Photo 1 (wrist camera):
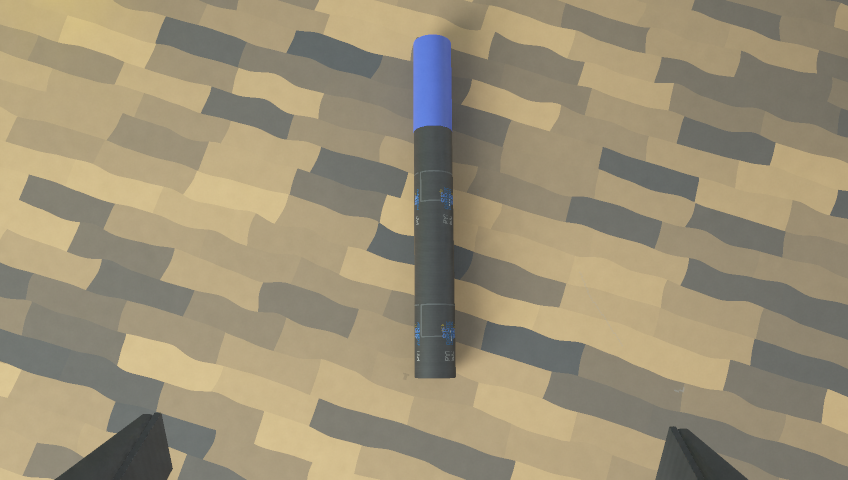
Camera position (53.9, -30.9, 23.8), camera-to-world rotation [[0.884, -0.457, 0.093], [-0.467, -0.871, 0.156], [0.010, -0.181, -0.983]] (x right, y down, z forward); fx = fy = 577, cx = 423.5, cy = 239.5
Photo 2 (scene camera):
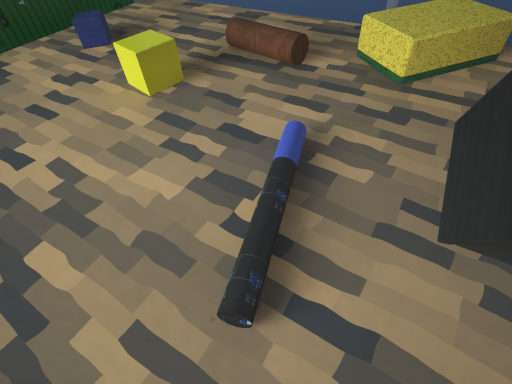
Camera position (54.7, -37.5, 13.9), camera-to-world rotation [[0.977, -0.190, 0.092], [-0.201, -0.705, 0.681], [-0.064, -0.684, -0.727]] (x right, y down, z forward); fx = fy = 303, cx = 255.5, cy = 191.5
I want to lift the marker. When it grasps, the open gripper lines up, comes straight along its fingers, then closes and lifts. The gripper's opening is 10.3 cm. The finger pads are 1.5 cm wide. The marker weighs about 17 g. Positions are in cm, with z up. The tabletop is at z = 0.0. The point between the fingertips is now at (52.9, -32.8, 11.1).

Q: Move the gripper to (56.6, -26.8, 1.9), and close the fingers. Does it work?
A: No.

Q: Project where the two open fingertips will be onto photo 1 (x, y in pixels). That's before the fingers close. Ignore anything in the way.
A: (297, 214) and (563, 221)
